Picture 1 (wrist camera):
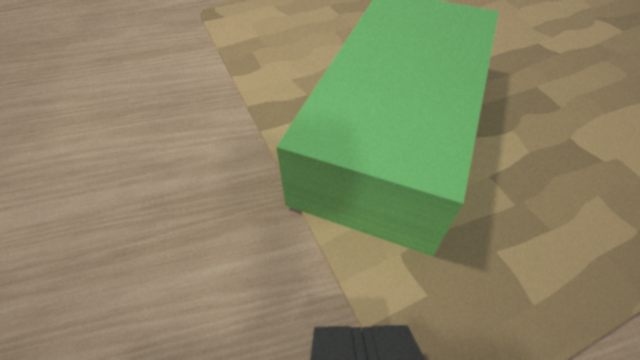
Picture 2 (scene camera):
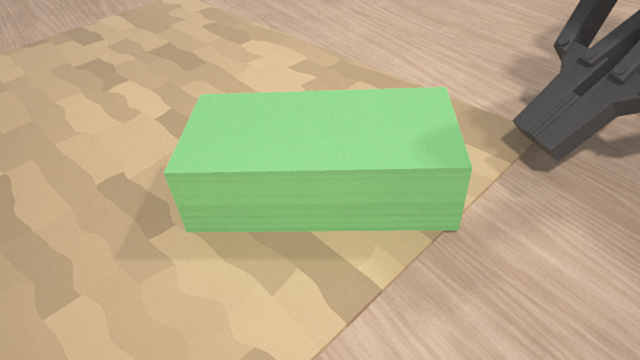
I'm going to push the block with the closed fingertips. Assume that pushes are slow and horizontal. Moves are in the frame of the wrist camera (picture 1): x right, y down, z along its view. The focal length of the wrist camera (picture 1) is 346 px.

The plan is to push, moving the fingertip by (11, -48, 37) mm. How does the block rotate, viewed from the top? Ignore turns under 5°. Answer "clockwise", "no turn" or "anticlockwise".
no turn

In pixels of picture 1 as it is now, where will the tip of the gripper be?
(380, 164)
